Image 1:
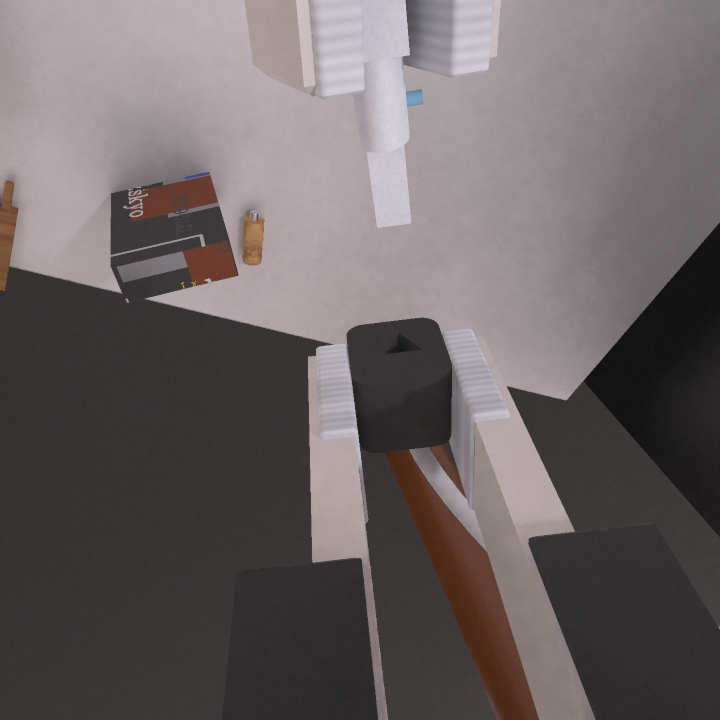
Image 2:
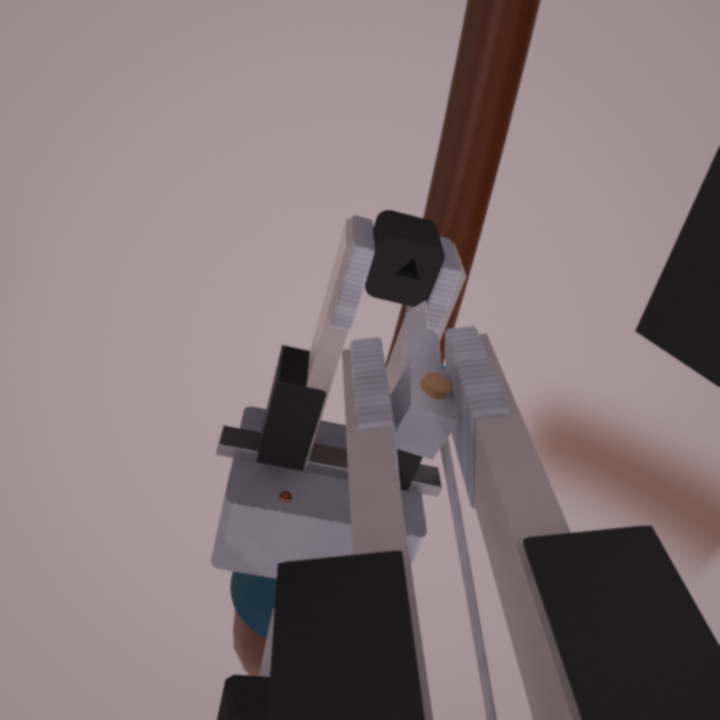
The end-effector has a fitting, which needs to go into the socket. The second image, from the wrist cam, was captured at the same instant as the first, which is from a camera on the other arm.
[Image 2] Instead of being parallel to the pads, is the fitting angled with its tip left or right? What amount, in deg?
7° right
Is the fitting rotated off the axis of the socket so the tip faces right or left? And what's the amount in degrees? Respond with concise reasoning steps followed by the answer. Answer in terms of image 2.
Tip at (419, 310)
30 mm back along its center line: (421, 383)
If it were straight, that would be at (431, 379)
The difference has a component of 10.5 px left
At about 4.37 px/mm, that's 10.5 / 4.37 = 2.4 mm
Its rear end leans asin(2.4 / 30) = 5° that way, so its tip points right
=> 5° right
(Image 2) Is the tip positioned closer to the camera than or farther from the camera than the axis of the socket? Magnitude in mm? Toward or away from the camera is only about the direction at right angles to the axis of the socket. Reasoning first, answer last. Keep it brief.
Image 2: tip at (419, 310), socket at (409, 270)
Image 1: tip at (393, 221), socket at (402, 345)
Let g be the gap along the axis, d the offset away from image 2's camera, and s the offset to the right in image 2
s ≈ 1.2 mm
In image 2 it looks 11.1 mm out along the axis: 0.47 g + 0.88 d - 0.01 s = 11.1
In image 1 it looks 24.1 mm out along the axis: 0.81 g - 0.5 d + 0.32 s = 24.1
Solving: g = 27.9 mm, d = -2.3 mm
=> 2.3 mm closer
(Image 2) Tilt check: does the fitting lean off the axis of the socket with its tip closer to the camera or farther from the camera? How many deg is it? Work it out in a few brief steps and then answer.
Tip at (419, 310)
30 mm back along its center line: (421, 383)
If it were straight, that would be at (431, 379)
The difference has a component of 2.4 px farther from the camera
At about 3.38 px/mm, that's 2.4 / 3.38 = 0.7 mm
Its rear end leans asin(0.7 / 30) = 1° that way, so its tip points closer to the camera
=> 1° closer
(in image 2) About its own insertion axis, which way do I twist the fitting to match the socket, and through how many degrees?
Counterclockwise, through 5 degrees.
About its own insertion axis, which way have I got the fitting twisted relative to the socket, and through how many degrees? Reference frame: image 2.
Clockwise, through 5 degrees.
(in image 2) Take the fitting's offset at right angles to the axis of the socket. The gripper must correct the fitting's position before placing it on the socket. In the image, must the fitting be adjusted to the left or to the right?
To the left
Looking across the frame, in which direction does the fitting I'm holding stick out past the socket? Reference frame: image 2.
To the right.
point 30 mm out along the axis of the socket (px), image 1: (395, 217)
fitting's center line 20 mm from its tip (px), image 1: (381, 117)
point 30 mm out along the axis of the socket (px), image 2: (417, 323)
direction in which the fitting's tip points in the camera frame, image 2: [0.09, -0.62, 0.78]
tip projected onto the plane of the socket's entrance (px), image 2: (412, 263)
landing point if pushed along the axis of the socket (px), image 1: (400, 338)
